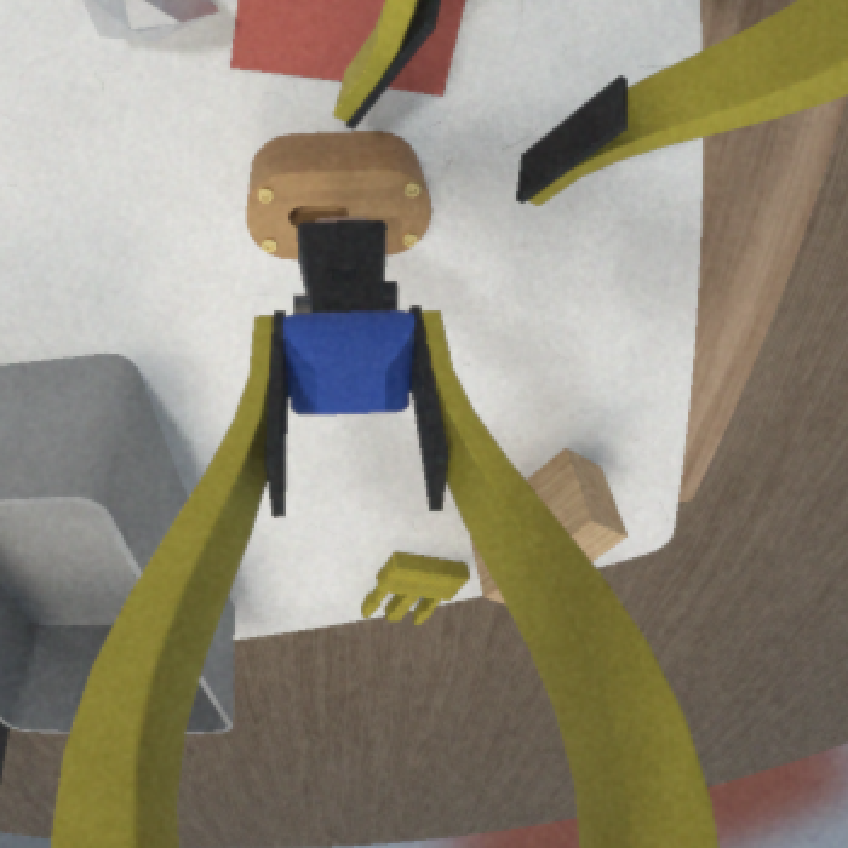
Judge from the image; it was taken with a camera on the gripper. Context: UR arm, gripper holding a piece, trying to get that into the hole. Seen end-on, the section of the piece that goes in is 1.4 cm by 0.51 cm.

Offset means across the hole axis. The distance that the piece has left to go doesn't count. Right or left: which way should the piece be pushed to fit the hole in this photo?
It should be pushed to the left.

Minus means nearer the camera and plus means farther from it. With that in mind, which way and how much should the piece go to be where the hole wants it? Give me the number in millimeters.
+3.3 mm

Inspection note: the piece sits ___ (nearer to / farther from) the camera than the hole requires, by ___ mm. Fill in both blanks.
Nearer to, 3.3 mm

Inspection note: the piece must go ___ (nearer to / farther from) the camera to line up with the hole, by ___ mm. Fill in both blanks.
Farther from, 3.3 mm
